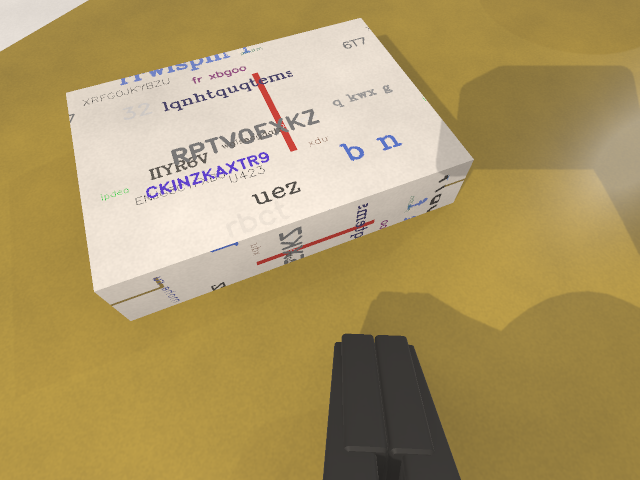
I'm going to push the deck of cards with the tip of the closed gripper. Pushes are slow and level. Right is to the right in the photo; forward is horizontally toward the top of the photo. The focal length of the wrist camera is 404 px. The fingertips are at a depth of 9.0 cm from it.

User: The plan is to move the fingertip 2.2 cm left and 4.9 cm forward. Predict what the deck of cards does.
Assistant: It slides along with almost no turn.
